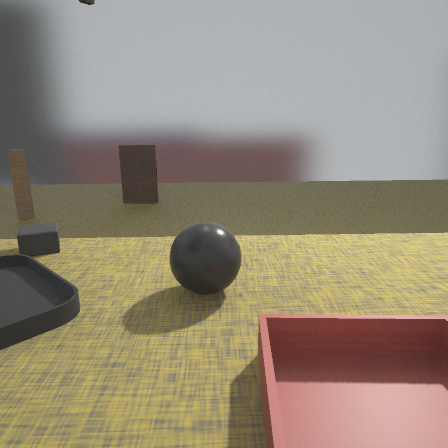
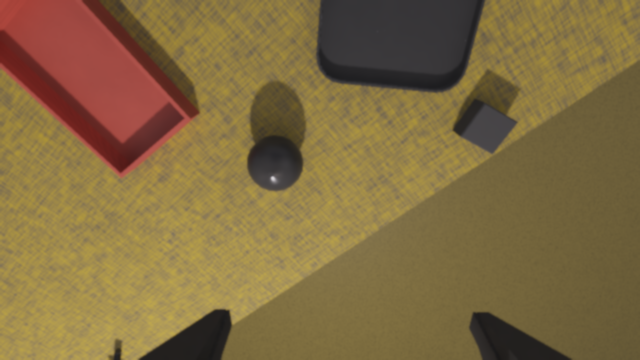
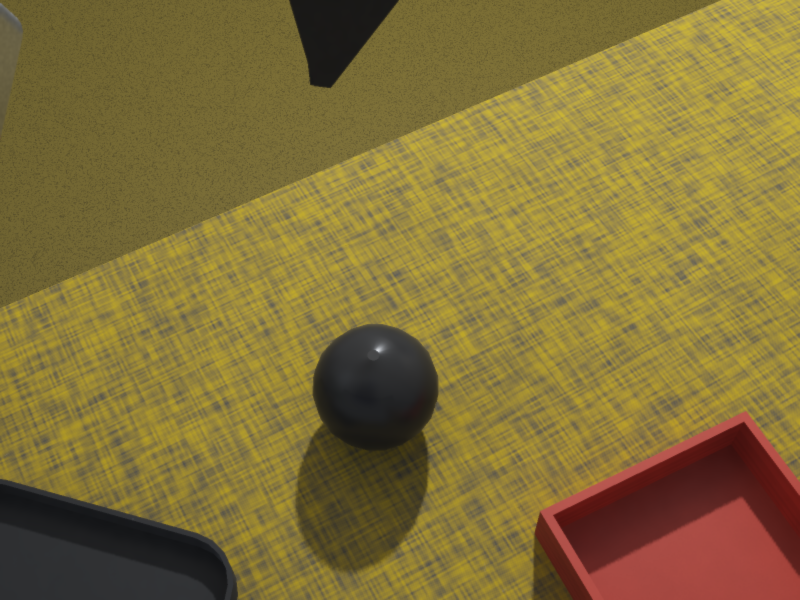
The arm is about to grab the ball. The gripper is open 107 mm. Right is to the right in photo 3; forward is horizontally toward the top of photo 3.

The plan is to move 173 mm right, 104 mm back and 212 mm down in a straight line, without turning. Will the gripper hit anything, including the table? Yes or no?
No
